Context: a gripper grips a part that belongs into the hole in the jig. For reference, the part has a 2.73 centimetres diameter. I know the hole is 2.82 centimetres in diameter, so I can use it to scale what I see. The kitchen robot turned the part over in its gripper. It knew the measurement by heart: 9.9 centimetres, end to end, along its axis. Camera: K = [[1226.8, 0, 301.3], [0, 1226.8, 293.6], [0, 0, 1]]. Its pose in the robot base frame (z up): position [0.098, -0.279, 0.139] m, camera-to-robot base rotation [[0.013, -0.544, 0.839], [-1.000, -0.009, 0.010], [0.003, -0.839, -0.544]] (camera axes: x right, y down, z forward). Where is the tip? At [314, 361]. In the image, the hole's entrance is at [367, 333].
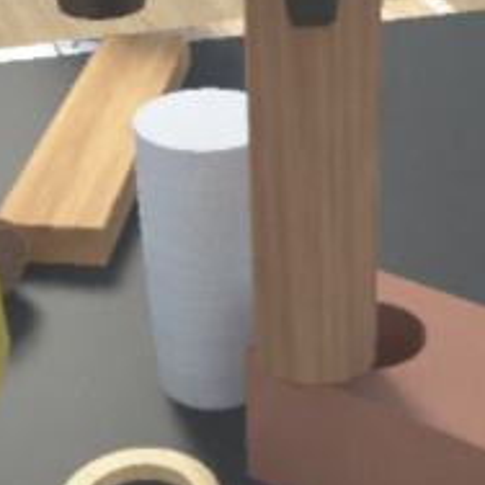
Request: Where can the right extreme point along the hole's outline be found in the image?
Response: [427, 334]

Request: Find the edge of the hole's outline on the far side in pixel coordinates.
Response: [367, 300]

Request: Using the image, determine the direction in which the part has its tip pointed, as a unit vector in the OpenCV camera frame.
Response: [0.01, 0.90, 0.44]

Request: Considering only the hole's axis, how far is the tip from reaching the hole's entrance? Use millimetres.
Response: 1.5 mm

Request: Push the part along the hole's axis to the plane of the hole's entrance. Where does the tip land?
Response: [314, 366]

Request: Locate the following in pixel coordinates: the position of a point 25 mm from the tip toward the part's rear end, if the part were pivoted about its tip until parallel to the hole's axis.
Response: [315, 266]

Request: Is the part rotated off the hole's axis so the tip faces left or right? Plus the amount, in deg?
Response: Right, 1°

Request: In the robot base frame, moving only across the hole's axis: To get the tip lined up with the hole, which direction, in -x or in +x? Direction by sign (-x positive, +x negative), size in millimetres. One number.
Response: -13.4

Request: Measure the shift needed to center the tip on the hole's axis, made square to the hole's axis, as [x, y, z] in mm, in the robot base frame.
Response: [13.4, -12.2, 0.0]

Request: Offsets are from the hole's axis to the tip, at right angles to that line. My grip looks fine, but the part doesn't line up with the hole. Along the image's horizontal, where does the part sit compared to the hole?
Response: To the left of it.

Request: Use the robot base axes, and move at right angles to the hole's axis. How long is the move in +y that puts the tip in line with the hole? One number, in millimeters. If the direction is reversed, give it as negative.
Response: -12.2

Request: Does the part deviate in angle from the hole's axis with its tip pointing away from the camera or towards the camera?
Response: Towards

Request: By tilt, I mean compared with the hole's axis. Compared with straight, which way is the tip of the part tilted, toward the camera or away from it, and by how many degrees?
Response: Toward the camera, 7°

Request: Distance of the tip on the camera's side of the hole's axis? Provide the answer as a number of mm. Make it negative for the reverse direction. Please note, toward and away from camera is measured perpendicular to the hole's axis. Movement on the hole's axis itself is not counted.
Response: 13.8

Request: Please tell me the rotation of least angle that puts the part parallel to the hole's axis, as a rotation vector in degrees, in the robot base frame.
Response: [1, -7, 0]
